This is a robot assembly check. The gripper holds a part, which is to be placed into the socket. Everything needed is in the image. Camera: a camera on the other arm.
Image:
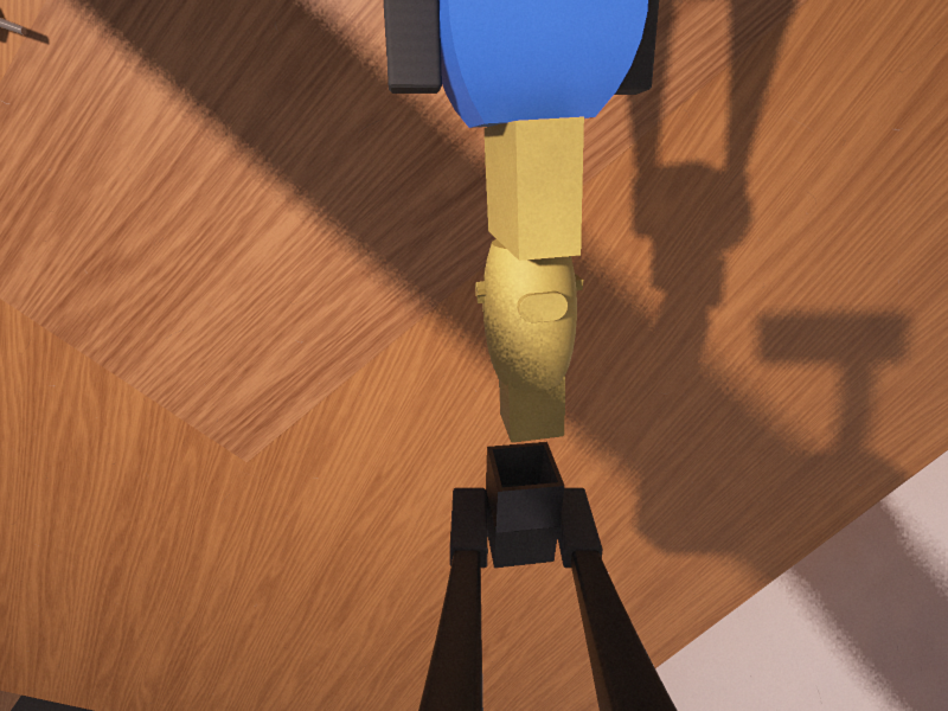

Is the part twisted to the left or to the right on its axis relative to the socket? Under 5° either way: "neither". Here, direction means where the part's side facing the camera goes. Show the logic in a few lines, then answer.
Across its leading end, its midline runs from [506, 429] to [555, 423]
Matched to the socket, that would run from [506, 429] to [555, 423]
So it's rolled about 0°
Final answer: neither
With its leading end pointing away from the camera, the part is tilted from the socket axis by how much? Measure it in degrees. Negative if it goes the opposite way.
-7
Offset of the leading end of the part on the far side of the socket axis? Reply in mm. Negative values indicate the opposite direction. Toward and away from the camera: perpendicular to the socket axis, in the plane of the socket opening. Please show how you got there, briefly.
Leading end at [531, 426], socket at [524, 465]
Gap along the axis ≈ 17.5 mm
Pushed straight in, it lands at [526, 475]
Its miss has a component of 10.2 px nearer to the camera
Scale that way ≈ 2.43 px/mm
Offset = 10.2 / 2.43 = 4.2 mm
Final answer: -4.2
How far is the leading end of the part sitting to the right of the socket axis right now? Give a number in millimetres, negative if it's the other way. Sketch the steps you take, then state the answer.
Leading end at [531, 426], socket at [524, 465]
Gap along the axis ≈ 17.5 mm
Pushed straight in, it lands at [526, 475]
Its miss has a component of 3.5 px to the right
Scale that way ≈ 3.53 px/mm
Offset = 3.5 / 3.53 = 1.0 mm
Final answer: 1.0
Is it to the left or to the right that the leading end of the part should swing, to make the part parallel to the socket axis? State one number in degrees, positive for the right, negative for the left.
-5
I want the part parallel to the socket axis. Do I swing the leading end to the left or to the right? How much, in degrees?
5° left
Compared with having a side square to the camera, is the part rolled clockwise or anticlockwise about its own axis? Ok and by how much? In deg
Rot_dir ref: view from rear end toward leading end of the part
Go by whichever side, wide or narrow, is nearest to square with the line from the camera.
13° anticlockwise
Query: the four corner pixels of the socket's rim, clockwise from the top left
[492, 449], [543, 444], [558, 482], [502, 487]
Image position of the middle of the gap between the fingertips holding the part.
[520, 91]
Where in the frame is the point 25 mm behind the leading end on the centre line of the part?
[529, 338]
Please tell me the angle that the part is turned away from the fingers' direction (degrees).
5
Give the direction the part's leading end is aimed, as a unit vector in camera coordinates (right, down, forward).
[0.06, 0.92, 0.39]
